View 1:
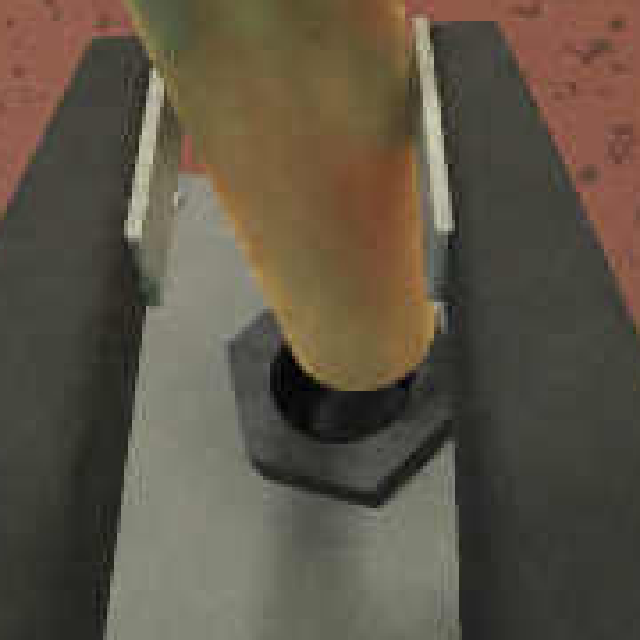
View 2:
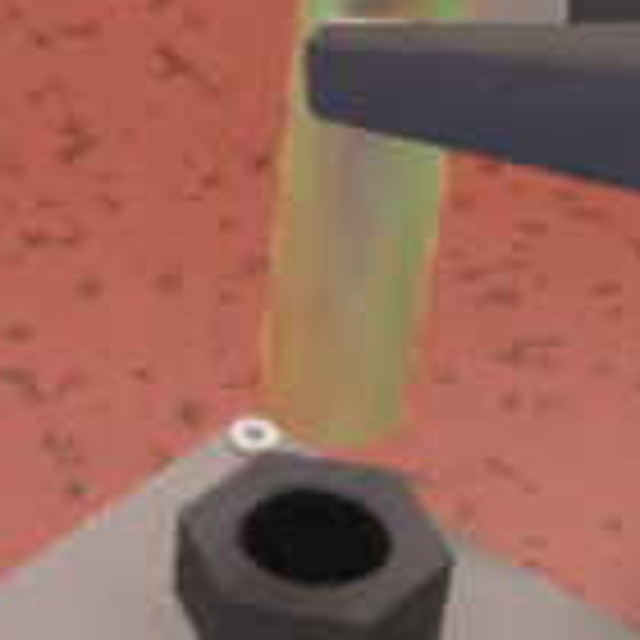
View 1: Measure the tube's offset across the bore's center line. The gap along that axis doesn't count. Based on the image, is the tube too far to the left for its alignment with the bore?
No
